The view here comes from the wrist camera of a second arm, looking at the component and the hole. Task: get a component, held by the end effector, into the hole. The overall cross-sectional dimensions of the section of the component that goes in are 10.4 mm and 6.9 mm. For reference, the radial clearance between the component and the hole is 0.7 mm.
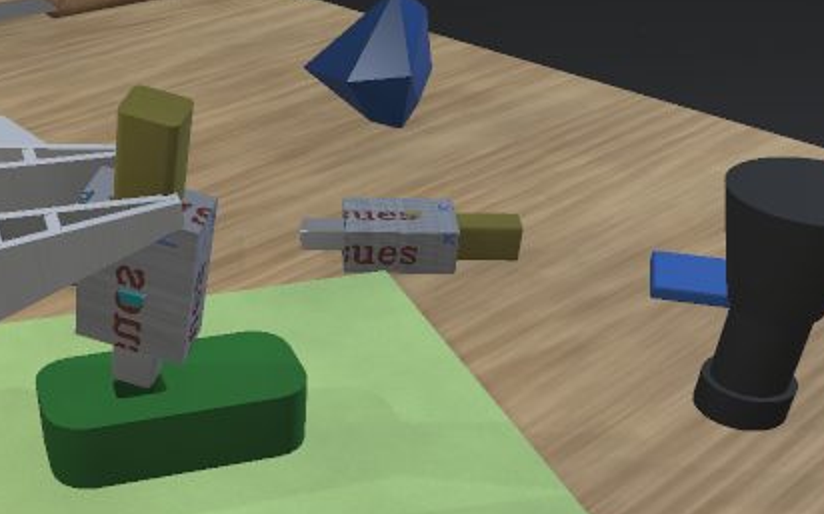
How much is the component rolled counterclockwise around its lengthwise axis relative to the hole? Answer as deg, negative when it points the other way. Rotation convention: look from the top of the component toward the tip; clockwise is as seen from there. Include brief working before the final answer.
Across its tip, its midline runs from (118, 371) to (152, 381)
Matched to the hole, that would run from (118, 377) to (153, 374)
So it's rolled about 31° clockwise
Answer: -31
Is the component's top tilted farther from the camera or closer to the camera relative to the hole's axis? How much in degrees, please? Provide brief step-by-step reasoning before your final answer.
If it were straight, the component would be seen about 58° from end-on
It's seen about 48° from end-on
Its top leans 58 - 48 = 10° closer to the camera, so its tip points farther from the camera
Answer: closer, 10°
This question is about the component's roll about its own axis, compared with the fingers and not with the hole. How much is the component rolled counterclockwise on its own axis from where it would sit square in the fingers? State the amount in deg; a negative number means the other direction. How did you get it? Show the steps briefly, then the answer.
Across its tip, its midline runs from (118, 371) to (152, 381)
Square in the fingers, that would run from (118, 377) to (153, 374)
So it's rolled about 31° clockwise
Answer: -31
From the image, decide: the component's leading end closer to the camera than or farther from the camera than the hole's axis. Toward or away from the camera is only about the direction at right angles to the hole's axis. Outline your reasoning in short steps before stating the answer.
Tip at (135, 376), hole at (138, 385)
Gap along the axis ≈ 1.4 mm
Pushed straight in, it lands at (136, 381)
Its miss has a component of 4.0 px farther from the camera
Scale that way ≈ 2.25 px/mm
Offset = 4.0 / 2.25 = 1.8 mm
Answer: farther
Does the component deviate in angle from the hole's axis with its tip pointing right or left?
left
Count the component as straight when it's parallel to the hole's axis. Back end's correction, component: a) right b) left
b
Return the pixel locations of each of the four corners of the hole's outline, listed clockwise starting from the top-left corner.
(110, 379), (158, 372), (166, 390), (117, 398)
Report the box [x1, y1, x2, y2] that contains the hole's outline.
[110, 372, 166, 398]
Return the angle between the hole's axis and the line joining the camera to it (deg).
57°
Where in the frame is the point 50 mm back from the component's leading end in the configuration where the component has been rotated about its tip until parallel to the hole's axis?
(120, 175)
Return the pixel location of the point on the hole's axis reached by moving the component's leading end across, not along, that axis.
(137, 380)
